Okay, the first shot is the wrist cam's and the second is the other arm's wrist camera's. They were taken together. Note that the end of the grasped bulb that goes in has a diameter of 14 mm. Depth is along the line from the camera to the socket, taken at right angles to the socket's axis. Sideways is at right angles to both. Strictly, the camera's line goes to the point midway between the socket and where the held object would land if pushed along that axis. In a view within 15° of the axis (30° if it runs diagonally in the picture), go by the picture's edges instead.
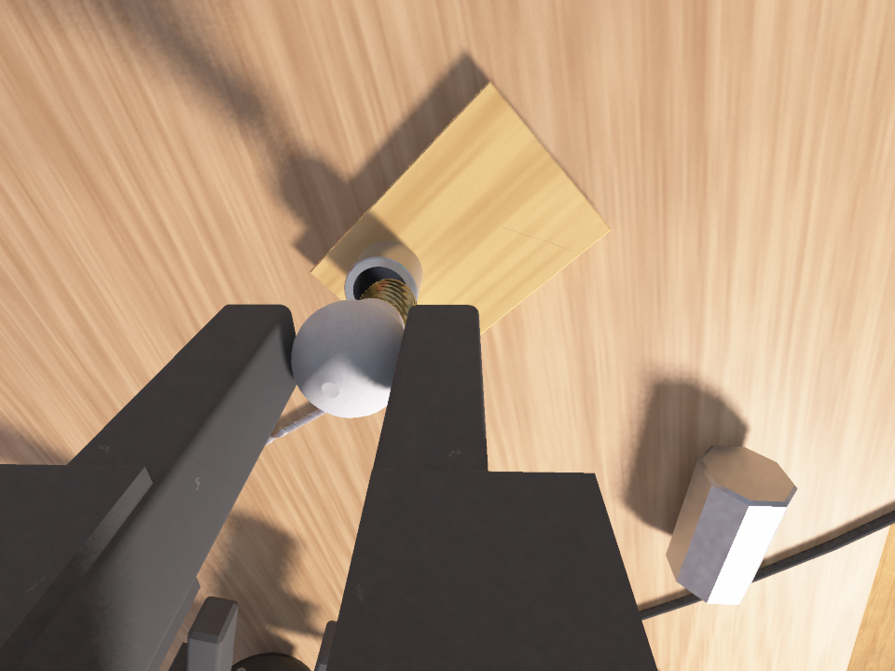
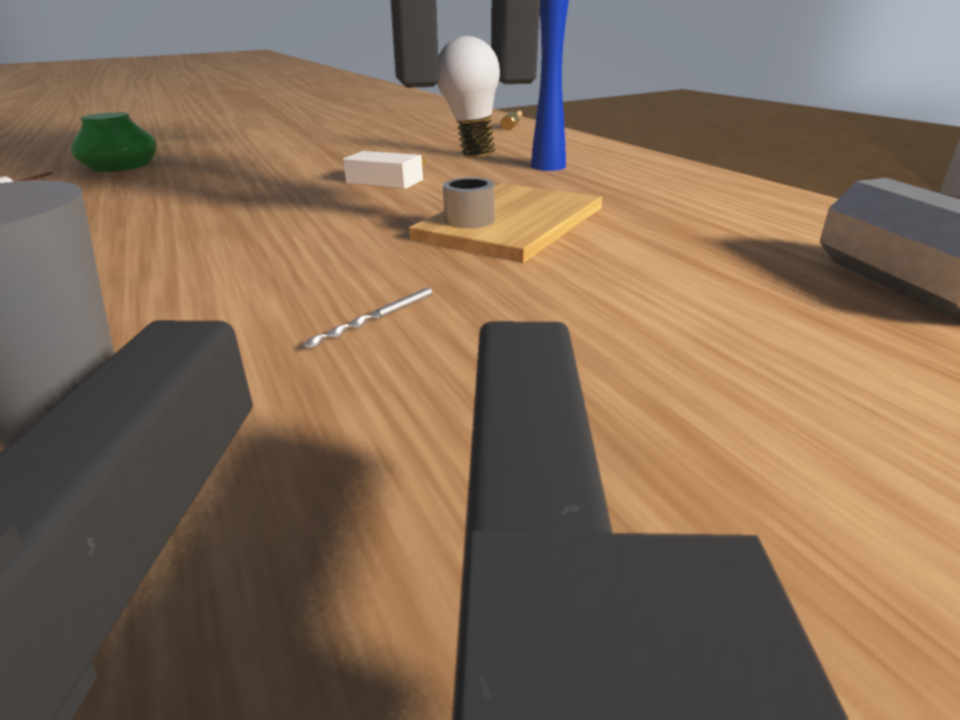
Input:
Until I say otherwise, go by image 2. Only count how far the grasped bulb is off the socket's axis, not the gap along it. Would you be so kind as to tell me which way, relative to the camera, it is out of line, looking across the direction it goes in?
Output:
Away from the camera
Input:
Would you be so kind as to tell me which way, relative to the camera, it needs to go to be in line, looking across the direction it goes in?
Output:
Toward the camera
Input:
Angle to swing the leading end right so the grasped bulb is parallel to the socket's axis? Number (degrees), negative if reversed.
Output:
-7
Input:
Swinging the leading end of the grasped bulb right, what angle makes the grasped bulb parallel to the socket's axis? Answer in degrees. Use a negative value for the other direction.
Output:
-7
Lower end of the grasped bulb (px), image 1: [391, 302]
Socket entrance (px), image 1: [380, 292]
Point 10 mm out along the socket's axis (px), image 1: [373, 308]
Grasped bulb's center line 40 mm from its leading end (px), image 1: [332, 387]
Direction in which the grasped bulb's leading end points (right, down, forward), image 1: [0.17, -0.45, 0.88]
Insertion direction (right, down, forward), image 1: [0.05, -0.48, 0.88]
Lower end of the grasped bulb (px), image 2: [478, 153]
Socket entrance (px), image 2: [468, 183]
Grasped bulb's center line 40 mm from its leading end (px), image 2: [462, 39]
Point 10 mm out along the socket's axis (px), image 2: [467, 157]
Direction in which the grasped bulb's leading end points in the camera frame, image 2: [0.14, 0.85, 0.51]
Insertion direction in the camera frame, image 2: [0.03, 0.86, 0.52]
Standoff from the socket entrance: 10.8 mm
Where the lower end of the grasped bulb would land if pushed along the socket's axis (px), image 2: [479, 181]
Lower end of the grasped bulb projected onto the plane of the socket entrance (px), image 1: [397, 286]
